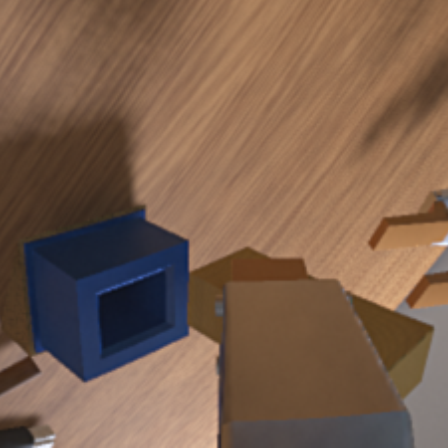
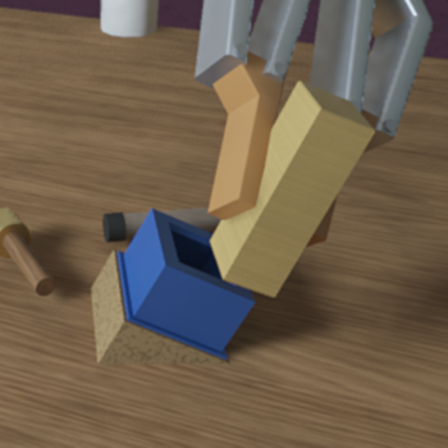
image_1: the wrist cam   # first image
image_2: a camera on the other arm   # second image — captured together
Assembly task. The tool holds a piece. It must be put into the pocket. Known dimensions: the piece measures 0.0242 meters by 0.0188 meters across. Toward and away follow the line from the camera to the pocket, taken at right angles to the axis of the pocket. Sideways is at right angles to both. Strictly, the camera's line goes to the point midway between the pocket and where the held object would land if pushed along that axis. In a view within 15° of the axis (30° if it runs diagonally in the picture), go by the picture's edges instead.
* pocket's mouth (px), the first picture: (138, 311)
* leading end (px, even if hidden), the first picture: (216, 284)
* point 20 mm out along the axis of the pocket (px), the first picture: (185, 340)
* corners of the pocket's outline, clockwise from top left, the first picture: (101, 296), (169, 270), (170, 324), (105, 352)
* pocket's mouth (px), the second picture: (201, 252)
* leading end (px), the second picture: (240, 269)
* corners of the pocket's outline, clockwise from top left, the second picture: (173, 225), (218, 244), (230, 281), (182, 261)
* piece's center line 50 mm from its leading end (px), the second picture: (312, 144)
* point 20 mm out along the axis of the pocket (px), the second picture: (228, 209)
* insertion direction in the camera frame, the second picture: [-0.42, 0.83, 0.37]
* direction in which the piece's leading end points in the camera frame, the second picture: [-0.37, 0.85, 0.38]
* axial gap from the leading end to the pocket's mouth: 10.2 mm
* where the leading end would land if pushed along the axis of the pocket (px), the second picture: (225, 292)
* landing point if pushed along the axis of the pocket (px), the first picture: (192, 273)
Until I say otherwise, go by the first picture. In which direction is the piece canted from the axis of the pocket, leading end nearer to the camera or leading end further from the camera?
nearer
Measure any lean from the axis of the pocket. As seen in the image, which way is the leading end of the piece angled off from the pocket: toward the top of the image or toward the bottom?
top
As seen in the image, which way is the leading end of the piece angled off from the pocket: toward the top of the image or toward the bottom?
top
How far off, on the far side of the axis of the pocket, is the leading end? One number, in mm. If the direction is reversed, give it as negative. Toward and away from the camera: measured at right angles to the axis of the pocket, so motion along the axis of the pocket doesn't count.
12.7
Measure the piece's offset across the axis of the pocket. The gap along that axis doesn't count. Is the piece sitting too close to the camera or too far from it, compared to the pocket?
Too far
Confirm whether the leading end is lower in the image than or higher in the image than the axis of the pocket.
higher
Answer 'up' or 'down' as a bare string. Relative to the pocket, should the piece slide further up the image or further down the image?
down
